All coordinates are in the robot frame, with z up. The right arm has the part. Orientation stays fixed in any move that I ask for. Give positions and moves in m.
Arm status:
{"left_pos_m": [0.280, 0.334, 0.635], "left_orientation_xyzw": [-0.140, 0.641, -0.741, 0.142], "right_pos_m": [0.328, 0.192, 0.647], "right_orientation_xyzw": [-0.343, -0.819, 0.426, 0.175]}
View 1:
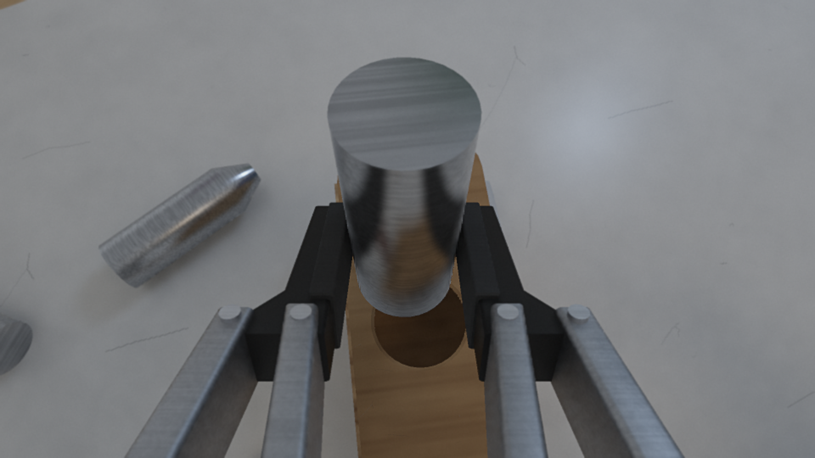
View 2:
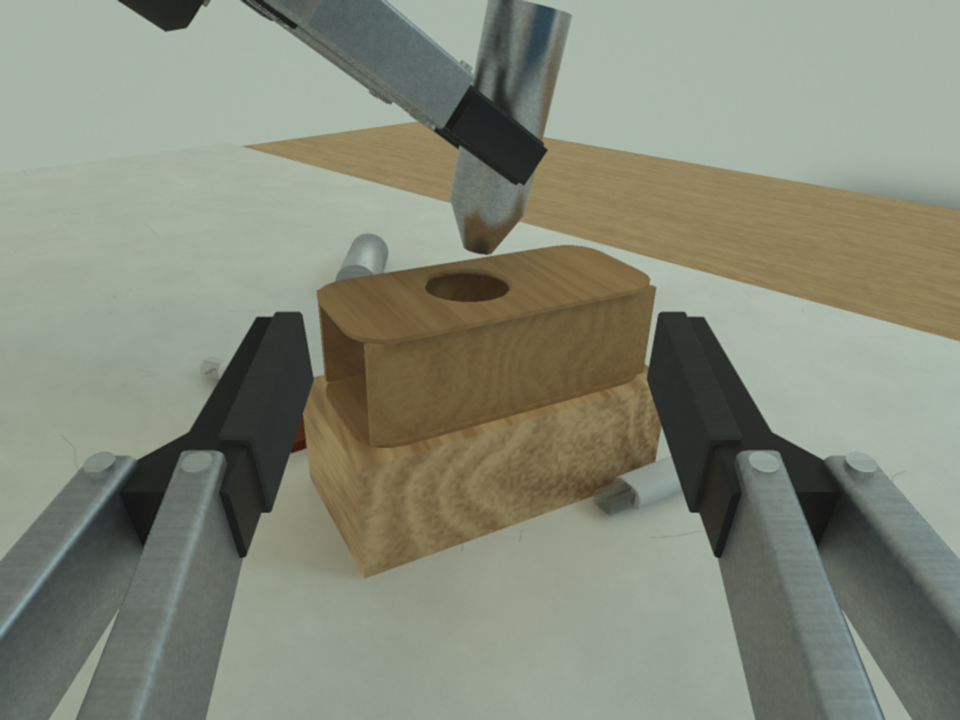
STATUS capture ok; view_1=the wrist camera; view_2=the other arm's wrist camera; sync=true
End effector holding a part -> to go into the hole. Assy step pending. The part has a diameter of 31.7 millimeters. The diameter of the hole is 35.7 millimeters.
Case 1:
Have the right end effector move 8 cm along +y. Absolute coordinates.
[0.328, 0.272, 0.647]
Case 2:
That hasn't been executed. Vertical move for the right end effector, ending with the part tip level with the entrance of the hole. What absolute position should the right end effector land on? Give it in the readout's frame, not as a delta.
[0.328, 0.192, 0.635]
